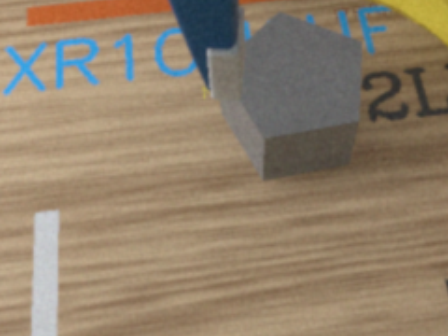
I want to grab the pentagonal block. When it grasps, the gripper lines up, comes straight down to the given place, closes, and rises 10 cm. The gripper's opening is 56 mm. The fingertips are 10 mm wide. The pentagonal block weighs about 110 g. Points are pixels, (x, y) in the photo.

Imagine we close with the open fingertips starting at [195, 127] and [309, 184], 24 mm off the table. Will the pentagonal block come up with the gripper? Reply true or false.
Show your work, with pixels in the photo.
Way in: clear.
The fingers overlap it by 18 mm from their tips.
They meet a corner or a slope.
That's too steep for friction to hold.
Answer: false
